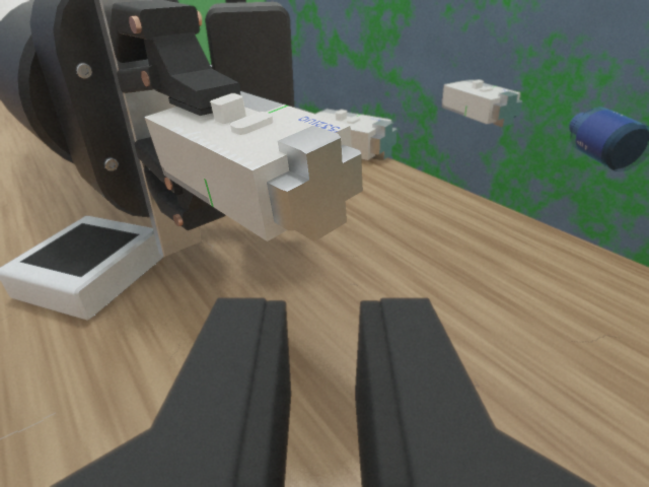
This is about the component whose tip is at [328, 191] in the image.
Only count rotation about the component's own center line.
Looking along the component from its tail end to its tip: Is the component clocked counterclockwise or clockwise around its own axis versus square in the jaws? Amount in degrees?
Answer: 6° clockwise
